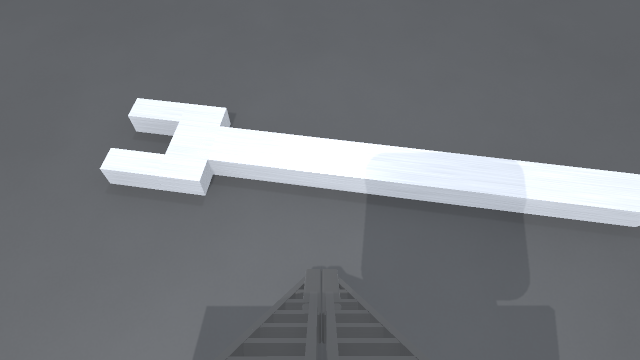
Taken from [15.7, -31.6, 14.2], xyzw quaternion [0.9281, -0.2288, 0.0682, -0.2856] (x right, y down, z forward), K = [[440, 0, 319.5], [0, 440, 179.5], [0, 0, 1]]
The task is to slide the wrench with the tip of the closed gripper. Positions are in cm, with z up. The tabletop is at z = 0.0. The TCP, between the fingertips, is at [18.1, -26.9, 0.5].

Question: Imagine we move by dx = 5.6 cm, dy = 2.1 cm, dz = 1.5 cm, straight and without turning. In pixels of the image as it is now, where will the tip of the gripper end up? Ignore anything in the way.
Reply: [433, 144]

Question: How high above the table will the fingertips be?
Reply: 2.0 cm

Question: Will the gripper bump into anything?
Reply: No

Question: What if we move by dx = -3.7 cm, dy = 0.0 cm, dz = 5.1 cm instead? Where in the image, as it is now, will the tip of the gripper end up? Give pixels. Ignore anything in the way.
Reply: [160, 269]

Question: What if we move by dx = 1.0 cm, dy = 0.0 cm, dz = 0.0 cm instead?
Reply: [348, 267]
